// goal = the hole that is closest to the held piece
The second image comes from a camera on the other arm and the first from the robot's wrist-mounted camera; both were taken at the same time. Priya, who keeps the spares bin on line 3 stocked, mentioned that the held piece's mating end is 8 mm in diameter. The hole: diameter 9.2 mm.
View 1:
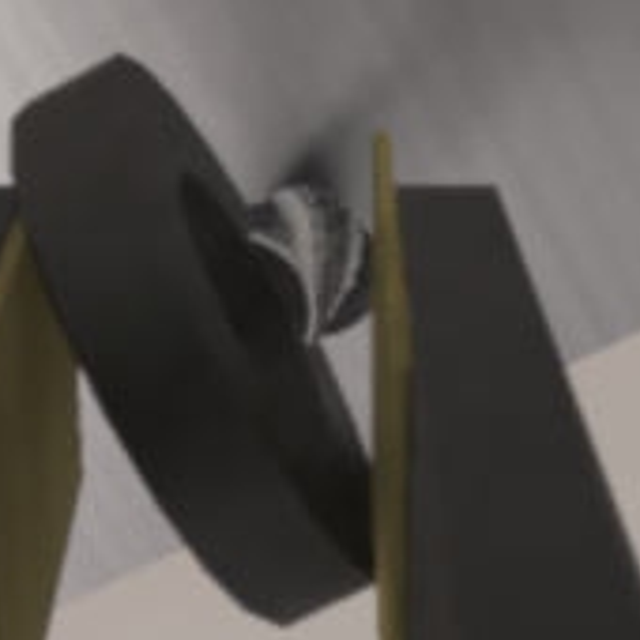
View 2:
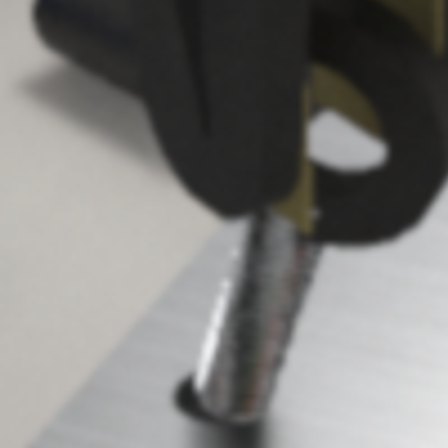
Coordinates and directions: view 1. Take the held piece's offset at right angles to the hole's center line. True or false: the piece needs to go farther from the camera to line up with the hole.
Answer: True
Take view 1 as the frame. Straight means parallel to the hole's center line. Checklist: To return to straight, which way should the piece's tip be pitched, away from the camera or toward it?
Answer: The tip should be pitched 17° toward the camera.
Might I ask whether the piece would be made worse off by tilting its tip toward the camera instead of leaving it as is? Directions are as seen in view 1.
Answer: No
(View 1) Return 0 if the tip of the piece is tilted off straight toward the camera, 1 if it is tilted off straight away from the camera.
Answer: 1
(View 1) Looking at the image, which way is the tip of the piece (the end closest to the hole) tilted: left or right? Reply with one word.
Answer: right
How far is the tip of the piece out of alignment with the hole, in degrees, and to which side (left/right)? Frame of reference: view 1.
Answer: 6 degrees, right
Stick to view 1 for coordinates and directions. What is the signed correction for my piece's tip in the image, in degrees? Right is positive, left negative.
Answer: -6°
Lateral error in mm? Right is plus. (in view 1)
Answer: -1 mm
